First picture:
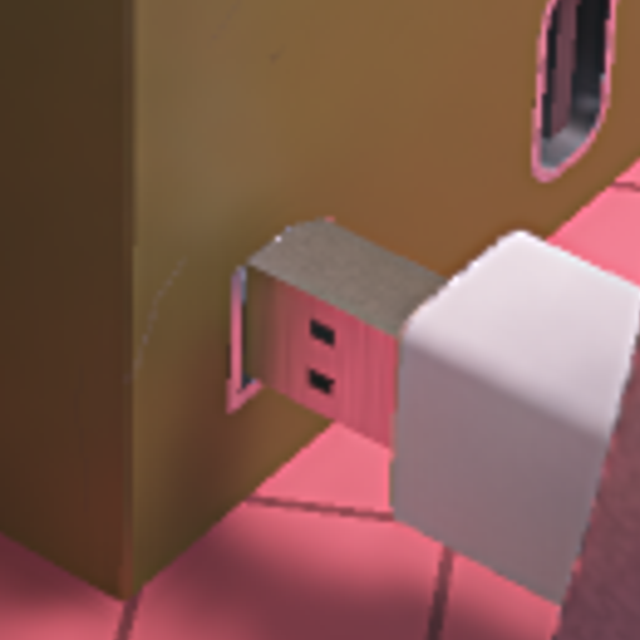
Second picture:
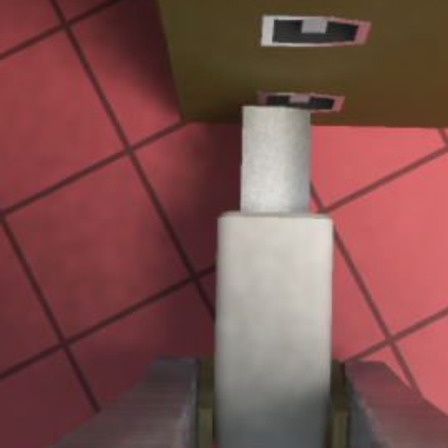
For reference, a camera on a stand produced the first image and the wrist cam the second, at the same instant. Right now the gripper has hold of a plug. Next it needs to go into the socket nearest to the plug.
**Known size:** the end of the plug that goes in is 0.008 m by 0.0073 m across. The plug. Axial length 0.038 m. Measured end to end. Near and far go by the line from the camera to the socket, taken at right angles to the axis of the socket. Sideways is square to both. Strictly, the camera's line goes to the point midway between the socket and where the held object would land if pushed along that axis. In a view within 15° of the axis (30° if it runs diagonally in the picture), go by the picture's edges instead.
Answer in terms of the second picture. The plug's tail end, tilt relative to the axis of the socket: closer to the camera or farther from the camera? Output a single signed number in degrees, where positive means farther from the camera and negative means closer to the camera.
0
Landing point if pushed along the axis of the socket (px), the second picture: (276,94)
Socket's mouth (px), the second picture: (299,103)
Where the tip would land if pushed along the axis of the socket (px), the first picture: (252,271)
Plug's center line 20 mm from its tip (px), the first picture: (571,432)
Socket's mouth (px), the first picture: (280,305)
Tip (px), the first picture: (279,285)
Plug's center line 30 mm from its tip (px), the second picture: (270,386)
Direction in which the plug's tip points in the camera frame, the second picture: [0.02, -0.99, 0.11]
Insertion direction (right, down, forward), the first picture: [-0.77, -0.32, 0.55]
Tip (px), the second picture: (276,112)
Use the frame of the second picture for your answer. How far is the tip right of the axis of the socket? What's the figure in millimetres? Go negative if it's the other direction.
-3
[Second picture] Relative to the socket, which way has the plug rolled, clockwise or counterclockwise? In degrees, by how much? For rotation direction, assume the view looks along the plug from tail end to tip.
0°
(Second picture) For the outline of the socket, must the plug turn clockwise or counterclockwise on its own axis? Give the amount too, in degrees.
0°
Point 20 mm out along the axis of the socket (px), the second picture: (296,279)
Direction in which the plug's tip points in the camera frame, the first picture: [-0.77, -0.32, 0.55]
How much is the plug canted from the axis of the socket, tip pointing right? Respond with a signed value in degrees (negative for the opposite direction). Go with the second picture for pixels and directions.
0
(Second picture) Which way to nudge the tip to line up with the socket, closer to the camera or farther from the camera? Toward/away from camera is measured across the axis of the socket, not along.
Farther
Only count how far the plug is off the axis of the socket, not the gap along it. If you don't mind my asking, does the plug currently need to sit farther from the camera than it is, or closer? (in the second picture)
farther
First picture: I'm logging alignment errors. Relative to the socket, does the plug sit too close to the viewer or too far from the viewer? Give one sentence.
It sits too close to the viewer.
